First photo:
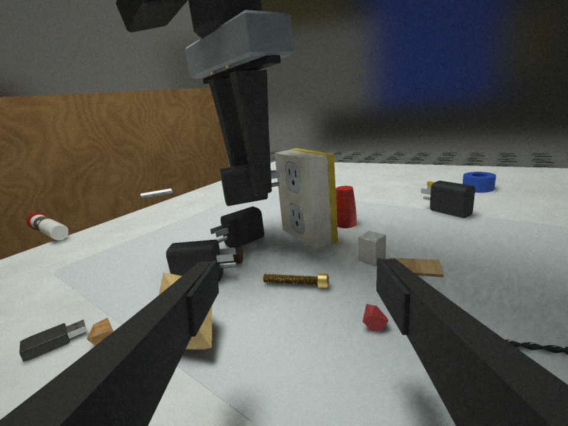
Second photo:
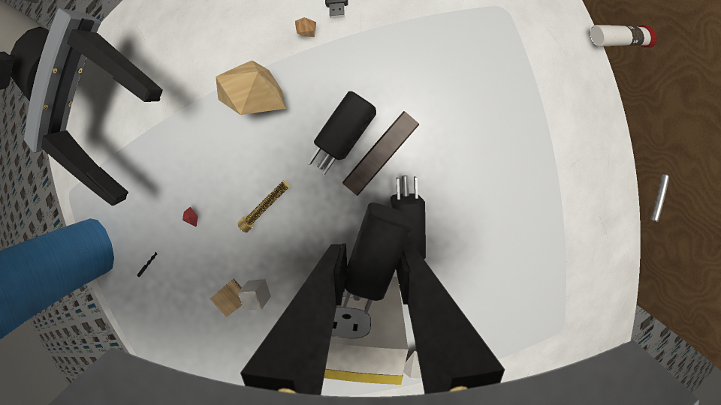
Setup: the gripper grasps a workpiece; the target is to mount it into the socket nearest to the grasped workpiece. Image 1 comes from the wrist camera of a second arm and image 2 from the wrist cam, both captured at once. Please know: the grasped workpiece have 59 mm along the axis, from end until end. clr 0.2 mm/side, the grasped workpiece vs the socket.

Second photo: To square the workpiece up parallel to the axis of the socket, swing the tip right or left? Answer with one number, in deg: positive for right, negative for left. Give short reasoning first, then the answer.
Tip at [355, 303]
50 mm back along its center line: [383, 228]
If it were straight, that would be at [362, 223]
The difference has a component of 21.6 px right
At about 1.86 px/mm, that's 21.6 / 1.86 = 11.6 mm
Its rear end leans asin(11.6 / 50) = 13° that way, so its tip points left
Answer: 13

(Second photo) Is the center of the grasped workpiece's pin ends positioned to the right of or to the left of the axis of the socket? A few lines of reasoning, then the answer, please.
Tip at [355, 303], socket at [345, 321]
Gap along the axis ≈ 14.7 mm
Pushed straight in, it lands at [353, 323]
Its miss has a component of 8.2 px right
Scale that way ≈ 1.61 px/mm
Offset = 8.2 / 1.61 = 5.1 mm
Answer: right

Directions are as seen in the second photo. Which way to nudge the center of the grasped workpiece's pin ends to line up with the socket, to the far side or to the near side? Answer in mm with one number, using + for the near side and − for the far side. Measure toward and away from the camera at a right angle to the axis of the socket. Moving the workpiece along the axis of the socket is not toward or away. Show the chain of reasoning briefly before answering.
The second photo: tip at [355, 303], socket at [345, 321]
The first photo: tip at [278, 178], socket at [292, 177]
Let g be the gap along the axis, d the offset away from the second photo's camera, and s the offset to the right in the second photo
s ≈ 5.1 mm
In the second photo it looks 11.3 mm out along the axis: 0.82 g + 0.58 d - 0.01 s = 11.3
In the first photo it looks -2.4 mm across the axis (down is positive): 0.98 d - 0.22 s = -2.4
Solving: g = 14.8 mm, d = -1.3 mm
Answer: -1.3
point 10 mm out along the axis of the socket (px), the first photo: [284, 179]
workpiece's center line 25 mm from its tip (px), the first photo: [255, 182]
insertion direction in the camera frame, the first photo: [0.87, -0.25, 0.43]
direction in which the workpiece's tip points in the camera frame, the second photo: [-0.31, 0.93, 0.19]
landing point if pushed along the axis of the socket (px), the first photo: [290, 175]
